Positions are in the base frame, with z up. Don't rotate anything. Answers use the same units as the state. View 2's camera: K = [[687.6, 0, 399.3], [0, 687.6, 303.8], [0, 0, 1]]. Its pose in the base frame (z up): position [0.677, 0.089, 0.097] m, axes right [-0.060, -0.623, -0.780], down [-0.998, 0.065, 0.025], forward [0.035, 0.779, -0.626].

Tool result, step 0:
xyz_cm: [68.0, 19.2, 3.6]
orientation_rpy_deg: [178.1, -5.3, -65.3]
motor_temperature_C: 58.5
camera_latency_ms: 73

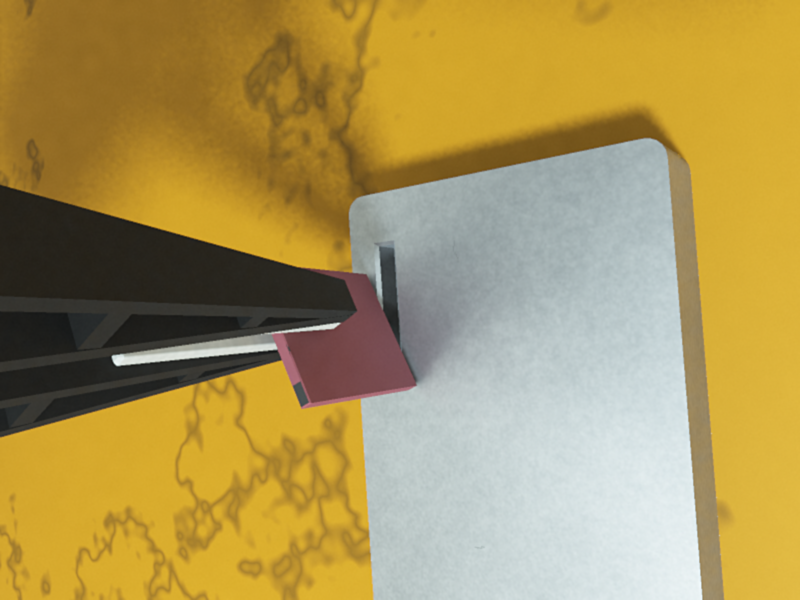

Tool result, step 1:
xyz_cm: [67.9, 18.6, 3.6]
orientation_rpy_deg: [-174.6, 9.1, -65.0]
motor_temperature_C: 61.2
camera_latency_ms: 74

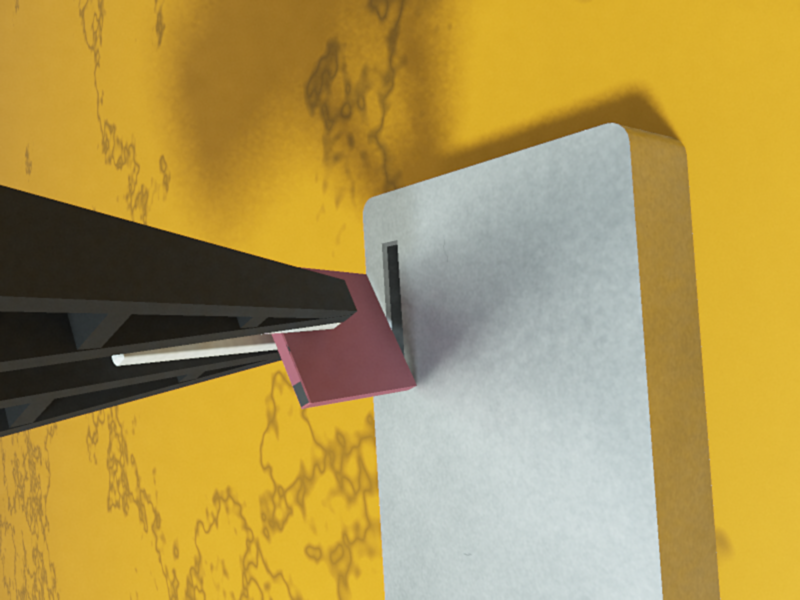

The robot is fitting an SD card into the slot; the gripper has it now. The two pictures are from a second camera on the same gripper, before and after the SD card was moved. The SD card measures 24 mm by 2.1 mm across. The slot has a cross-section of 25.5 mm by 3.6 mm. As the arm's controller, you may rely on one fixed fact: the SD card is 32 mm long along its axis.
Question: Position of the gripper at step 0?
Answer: [68.0, 19.2, 3.6]
